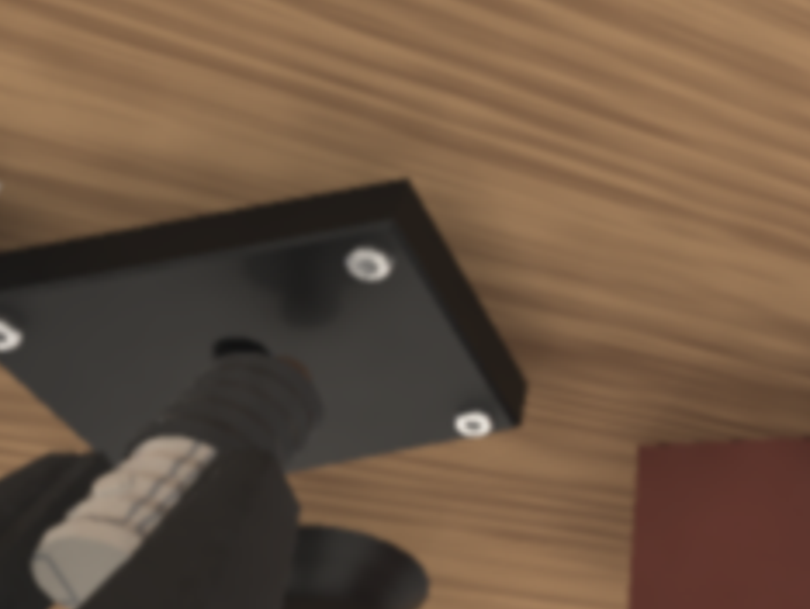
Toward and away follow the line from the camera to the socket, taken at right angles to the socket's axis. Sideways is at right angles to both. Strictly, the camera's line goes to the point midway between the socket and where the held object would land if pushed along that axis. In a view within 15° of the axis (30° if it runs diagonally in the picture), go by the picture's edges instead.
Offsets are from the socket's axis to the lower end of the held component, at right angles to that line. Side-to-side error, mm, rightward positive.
6.5 mm

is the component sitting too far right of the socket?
yes

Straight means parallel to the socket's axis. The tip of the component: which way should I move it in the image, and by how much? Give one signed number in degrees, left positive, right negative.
16°

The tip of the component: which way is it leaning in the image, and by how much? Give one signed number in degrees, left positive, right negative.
-16°

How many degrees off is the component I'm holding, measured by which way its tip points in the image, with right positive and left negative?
16°

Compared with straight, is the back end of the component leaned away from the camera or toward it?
Toward the camera

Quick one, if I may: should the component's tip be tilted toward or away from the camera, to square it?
Toward
